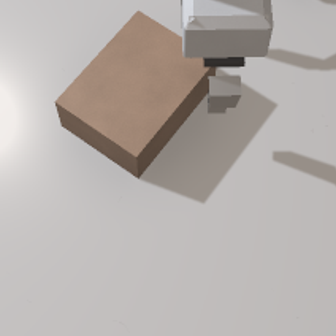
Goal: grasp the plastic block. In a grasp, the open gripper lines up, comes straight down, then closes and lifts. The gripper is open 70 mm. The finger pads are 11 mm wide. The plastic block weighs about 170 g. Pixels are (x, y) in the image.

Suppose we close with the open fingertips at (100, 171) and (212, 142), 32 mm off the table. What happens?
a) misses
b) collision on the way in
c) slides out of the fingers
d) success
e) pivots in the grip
c
